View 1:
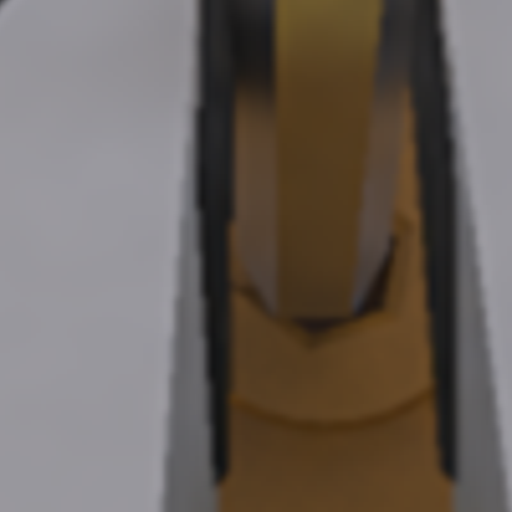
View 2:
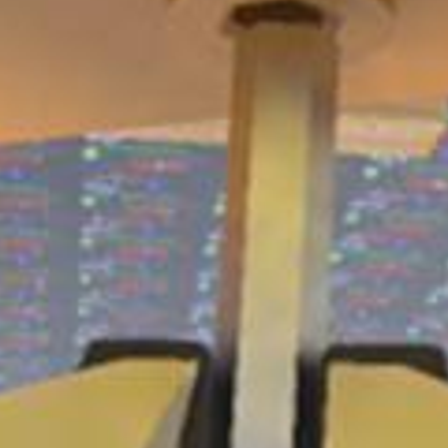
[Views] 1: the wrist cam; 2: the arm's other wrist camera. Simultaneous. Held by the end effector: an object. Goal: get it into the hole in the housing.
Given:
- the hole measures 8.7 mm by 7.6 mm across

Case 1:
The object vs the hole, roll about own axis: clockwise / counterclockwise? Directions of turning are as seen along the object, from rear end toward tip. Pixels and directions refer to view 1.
clockwise
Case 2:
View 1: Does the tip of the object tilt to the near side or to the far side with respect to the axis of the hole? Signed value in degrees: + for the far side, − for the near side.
1
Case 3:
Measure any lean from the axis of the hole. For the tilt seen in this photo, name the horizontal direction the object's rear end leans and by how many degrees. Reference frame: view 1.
Right, 2°
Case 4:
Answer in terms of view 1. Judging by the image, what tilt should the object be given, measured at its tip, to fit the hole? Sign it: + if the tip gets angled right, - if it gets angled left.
2°
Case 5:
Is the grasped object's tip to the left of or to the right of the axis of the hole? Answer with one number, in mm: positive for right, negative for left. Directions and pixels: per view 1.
-1
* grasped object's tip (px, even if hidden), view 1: x=311, y=254
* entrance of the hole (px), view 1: x=324, y=256
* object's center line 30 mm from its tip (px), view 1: x=320, y=60
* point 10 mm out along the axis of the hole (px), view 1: x=322, y=196
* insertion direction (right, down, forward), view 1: [0.06, 0.50, 0.87]
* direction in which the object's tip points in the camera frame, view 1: [0.03, 0.48, 0.88]
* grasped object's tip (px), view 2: x=287, y=38
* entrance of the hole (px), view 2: x=279, y=25
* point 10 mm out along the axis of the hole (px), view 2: x=276, y=144
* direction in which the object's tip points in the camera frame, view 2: [0.05, -0.97, 0.26]
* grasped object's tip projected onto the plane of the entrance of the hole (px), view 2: x=288, y=24
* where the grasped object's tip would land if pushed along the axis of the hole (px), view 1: x=312, y=260
